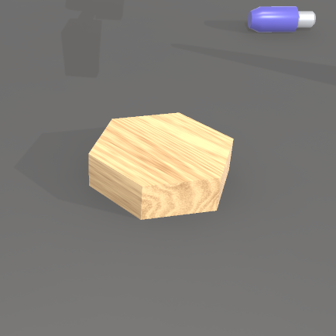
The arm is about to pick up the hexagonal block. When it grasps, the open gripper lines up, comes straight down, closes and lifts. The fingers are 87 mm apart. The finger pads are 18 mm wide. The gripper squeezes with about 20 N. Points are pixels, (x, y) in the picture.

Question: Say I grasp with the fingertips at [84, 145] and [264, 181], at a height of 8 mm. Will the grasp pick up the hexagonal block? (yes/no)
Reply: yes
